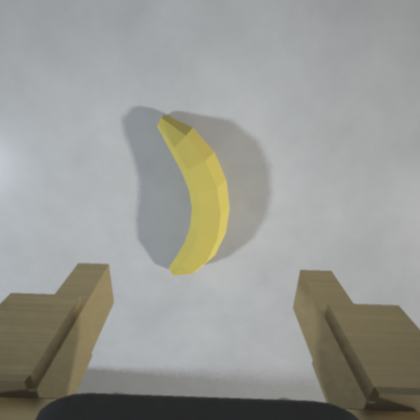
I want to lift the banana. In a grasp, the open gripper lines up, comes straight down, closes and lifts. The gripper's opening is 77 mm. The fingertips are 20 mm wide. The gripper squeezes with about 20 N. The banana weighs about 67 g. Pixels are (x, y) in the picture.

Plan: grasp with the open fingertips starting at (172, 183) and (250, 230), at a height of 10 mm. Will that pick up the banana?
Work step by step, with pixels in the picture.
Way in: clear.
The fingers overlap it by 17 mm from their tips.
Width at the pads: 41 mm
Once gripped, the pads press on it head-on.
Weight: about 67 g
Center of mass: (200, 207), 7 mm horizontally from the middle of where it's gripped
The pads can hold that.
Answer: Yes.
